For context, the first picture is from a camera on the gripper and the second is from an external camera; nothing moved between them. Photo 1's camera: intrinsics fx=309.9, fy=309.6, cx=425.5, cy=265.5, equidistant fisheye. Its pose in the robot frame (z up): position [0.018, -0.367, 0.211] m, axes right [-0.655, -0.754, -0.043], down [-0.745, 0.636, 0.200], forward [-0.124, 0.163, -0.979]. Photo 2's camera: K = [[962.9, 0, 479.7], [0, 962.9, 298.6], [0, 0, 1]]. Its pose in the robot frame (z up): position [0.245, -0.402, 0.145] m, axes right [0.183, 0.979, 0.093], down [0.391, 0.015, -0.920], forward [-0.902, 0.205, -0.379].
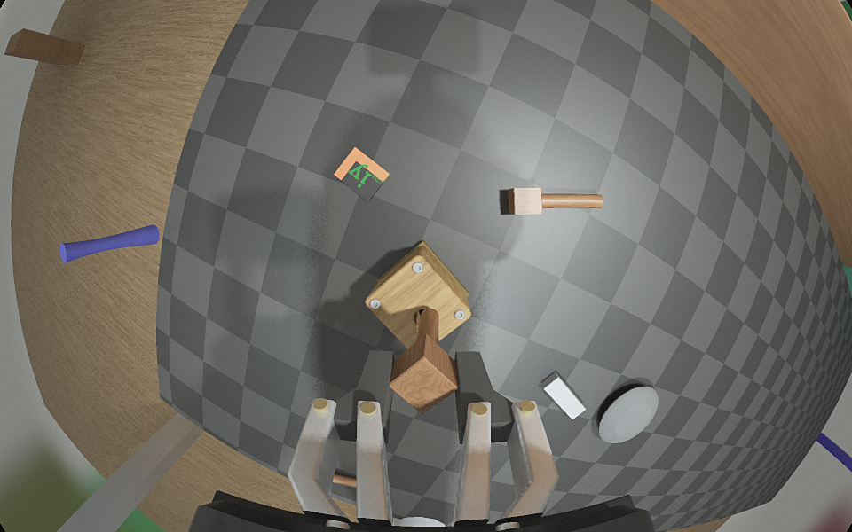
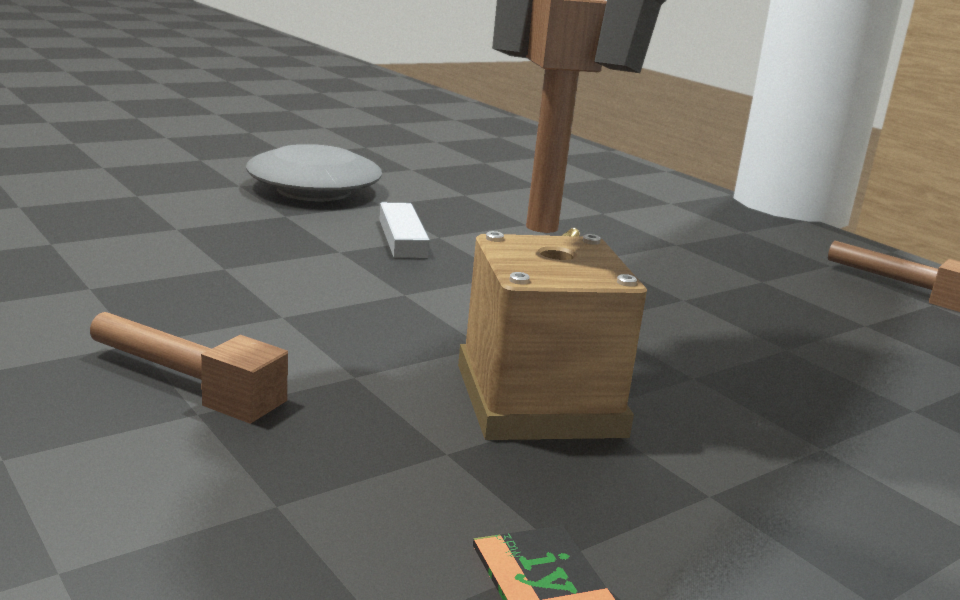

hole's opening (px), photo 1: (422, 318)
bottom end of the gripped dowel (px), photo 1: (429, 316)
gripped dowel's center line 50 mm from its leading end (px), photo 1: (425, 362)
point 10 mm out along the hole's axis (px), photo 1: (421, 325)
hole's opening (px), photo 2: (557, 253)
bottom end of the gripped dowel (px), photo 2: (542, 227)
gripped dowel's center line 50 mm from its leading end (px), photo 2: (563, 60)
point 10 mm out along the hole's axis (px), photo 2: (561, 222)
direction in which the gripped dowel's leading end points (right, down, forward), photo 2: [-0.10, 0.92, 0.38]
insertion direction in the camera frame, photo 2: [-0.09, 0.92, 0.38]
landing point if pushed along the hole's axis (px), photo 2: (538, 253)
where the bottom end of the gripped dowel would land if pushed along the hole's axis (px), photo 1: (430, 311)
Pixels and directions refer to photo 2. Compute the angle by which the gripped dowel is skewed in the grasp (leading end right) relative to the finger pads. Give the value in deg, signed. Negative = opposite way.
-2.6
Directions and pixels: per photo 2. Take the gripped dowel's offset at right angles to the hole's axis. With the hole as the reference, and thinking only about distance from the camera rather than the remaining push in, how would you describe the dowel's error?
Closer to the camera than the target
